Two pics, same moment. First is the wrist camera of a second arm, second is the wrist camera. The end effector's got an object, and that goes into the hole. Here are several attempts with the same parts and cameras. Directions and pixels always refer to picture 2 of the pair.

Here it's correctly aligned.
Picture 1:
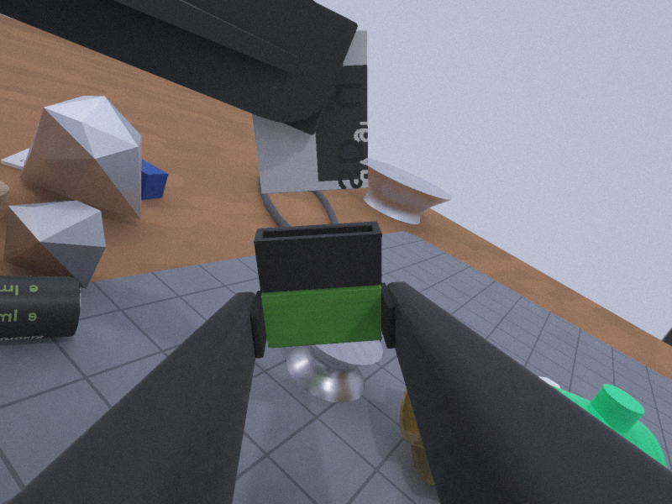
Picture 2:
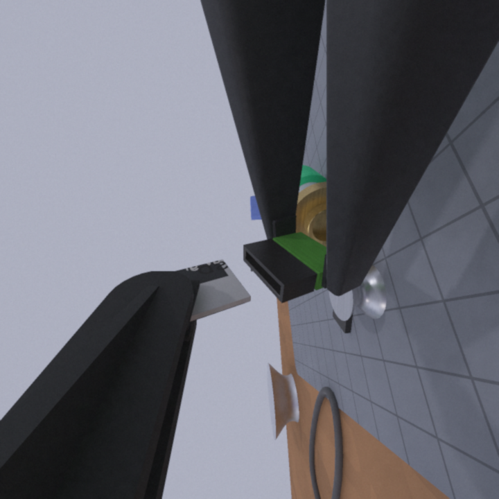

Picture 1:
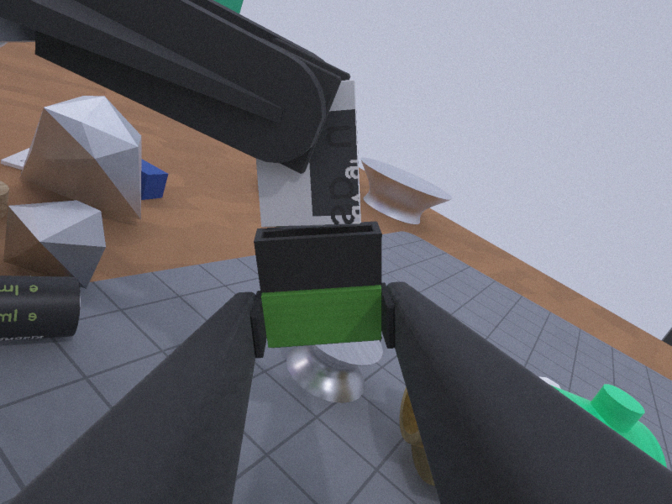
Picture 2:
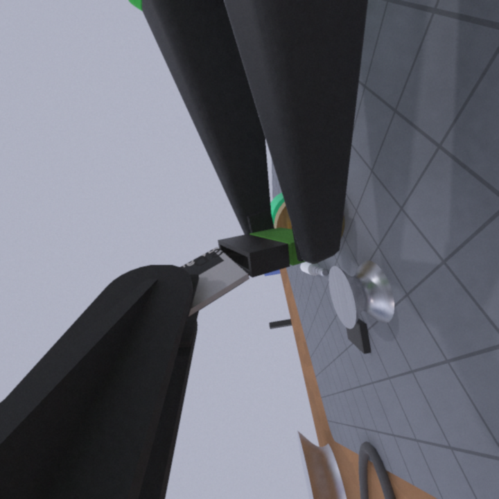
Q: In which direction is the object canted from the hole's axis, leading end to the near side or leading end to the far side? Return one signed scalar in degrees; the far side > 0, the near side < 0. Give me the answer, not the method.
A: -5.1
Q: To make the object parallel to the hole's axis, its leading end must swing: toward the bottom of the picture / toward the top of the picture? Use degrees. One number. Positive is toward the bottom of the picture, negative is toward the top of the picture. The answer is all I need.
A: 15.9
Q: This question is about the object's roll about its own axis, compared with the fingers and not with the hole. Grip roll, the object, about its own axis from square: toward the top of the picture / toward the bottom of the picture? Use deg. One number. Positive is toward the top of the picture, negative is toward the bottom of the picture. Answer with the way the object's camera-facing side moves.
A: 5.8
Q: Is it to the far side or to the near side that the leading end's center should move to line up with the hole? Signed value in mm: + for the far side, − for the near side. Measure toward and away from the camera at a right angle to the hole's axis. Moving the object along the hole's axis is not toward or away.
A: 1.2

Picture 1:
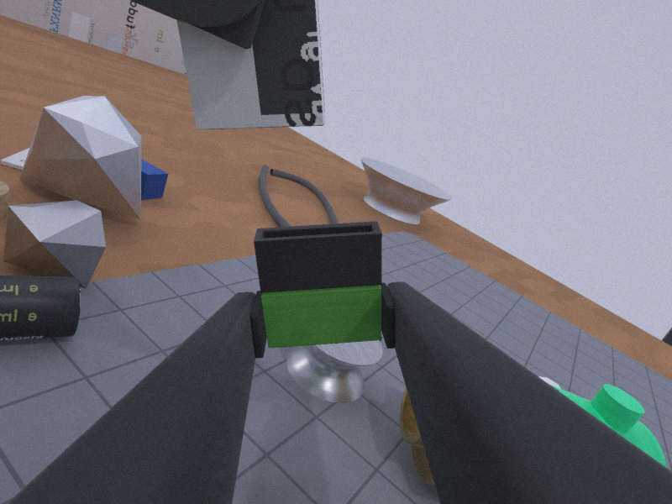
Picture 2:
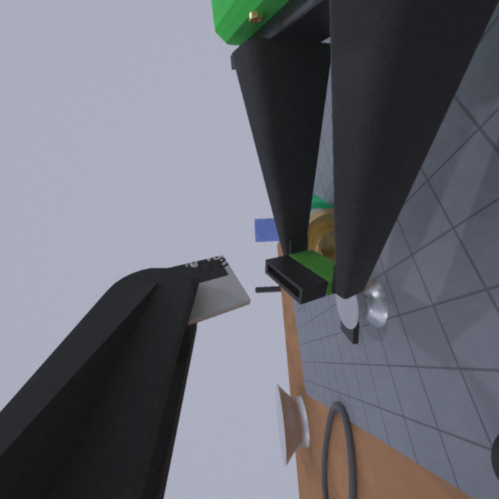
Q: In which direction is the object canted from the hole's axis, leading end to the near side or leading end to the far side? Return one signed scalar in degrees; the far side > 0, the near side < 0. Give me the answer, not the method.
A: -0.7
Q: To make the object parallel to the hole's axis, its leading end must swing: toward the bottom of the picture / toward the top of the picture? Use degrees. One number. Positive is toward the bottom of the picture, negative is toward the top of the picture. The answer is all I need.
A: 2.4
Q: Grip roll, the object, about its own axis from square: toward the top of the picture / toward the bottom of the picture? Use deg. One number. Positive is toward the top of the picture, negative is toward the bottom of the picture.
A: -8.8
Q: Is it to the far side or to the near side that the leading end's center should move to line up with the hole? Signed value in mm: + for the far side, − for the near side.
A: 15.3

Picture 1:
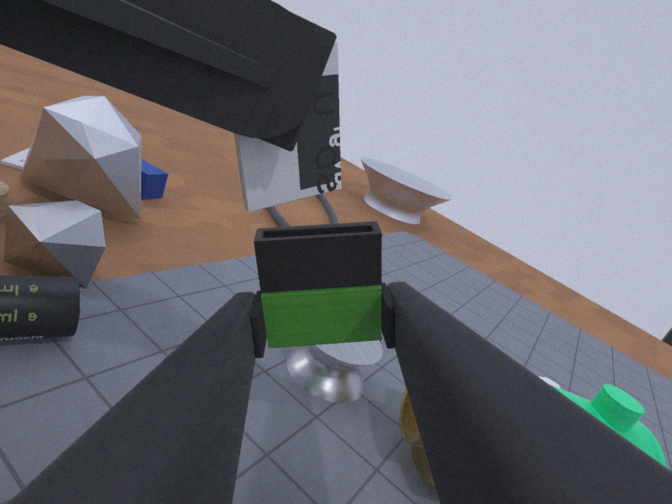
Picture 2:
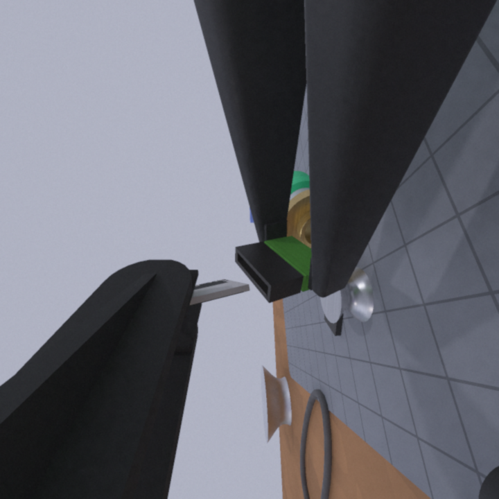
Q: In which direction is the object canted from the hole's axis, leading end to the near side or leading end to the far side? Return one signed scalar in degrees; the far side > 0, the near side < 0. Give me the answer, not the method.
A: 1.0
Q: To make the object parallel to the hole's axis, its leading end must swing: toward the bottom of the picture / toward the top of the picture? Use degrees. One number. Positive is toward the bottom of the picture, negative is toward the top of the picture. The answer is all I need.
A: -2.0
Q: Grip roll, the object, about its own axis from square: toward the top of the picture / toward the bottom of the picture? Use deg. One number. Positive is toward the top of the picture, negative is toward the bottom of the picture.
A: 30.1
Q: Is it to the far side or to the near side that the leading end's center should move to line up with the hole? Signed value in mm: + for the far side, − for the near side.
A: 3.6
